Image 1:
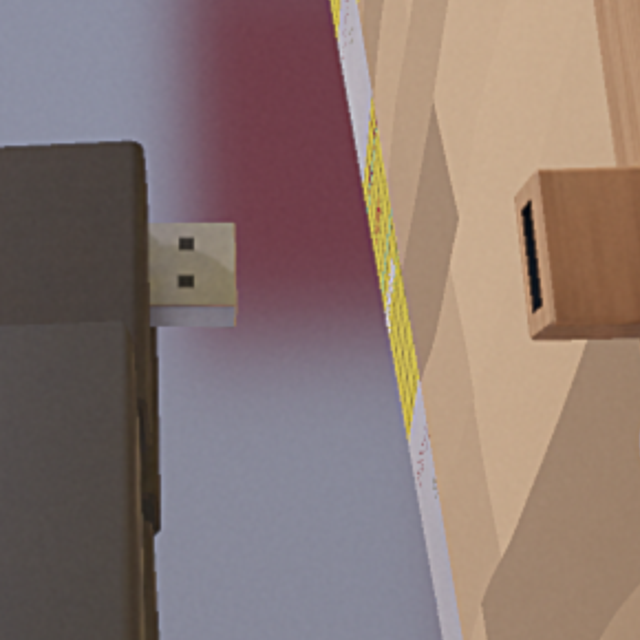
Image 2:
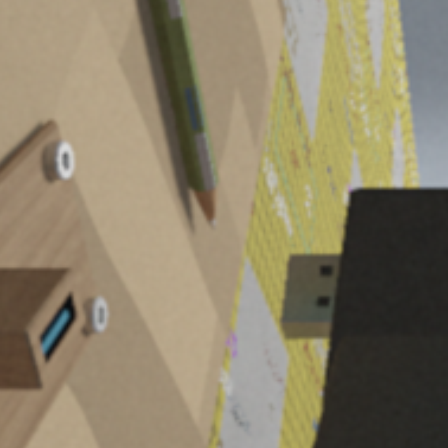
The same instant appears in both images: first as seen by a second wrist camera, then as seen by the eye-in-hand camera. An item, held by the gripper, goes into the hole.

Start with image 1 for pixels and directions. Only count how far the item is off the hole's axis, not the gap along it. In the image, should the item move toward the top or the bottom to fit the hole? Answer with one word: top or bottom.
top

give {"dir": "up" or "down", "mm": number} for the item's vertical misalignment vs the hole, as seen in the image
{"dir": "down", "mm": 1.0}

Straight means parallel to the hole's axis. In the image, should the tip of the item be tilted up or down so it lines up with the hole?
up

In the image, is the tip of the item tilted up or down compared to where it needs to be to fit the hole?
down

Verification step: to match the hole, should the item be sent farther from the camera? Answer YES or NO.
NO

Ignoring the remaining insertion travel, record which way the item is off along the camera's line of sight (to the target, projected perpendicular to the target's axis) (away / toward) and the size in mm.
Away, 4.6 mm

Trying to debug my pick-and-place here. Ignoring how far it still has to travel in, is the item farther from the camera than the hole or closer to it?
Farther
